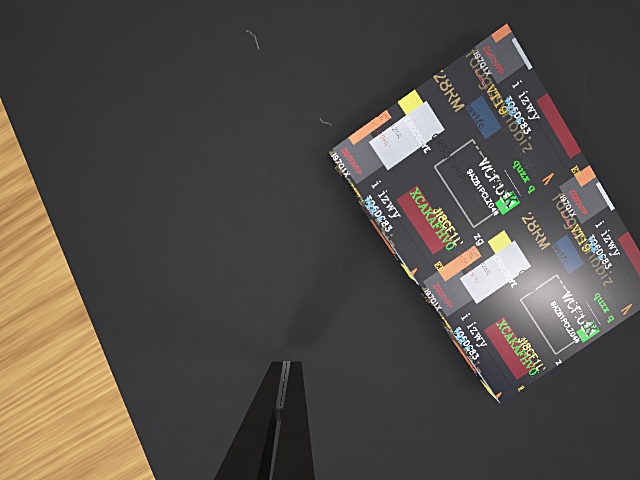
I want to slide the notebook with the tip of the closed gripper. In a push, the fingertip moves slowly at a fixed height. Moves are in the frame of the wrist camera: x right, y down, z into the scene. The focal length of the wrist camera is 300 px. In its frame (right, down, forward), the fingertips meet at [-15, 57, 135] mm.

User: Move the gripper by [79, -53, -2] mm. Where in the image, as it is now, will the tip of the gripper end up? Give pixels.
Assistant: [465, 247]

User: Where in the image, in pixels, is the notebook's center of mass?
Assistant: [495, 225]

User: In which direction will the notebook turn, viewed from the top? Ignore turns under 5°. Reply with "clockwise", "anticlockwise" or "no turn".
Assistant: no turn
